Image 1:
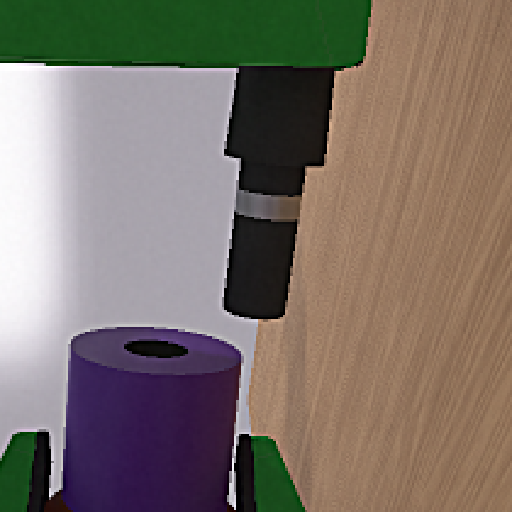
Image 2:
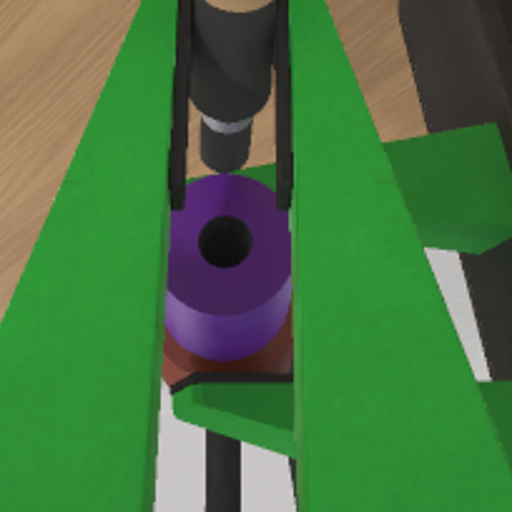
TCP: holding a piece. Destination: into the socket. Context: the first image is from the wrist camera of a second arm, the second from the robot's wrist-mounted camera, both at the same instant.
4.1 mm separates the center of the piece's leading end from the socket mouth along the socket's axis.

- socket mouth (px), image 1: [156, 348]
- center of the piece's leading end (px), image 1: [253, 311]
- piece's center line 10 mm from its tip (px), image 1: [269, 192]
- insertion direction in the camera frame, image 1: [-0.07, 0.96, 0.26]
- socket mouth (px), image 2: [225, 241]
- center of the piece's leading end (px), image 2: [224, 151]
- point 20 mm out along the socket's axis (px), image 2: [225, 147]
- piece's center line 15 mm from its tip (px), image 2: [230, 71]
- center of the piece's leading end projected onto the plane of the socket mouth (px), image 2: [224, 169]
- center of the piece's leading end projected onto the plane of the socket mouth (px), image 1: [248, 357]

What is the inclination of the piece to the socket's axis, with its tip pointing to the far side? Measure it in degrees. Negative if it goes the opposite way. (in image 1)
2

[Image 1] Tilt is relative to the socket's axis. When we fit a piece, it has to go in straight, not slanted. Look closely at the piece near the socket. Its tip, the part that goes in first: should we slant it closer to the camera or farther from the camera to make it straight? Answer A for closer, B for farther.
A

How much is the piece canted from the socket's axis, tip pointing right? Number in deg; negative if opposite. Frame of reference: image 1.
-2

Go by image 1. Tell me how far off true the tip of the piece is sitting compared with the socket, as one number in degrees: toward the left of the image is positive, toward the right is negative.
2°
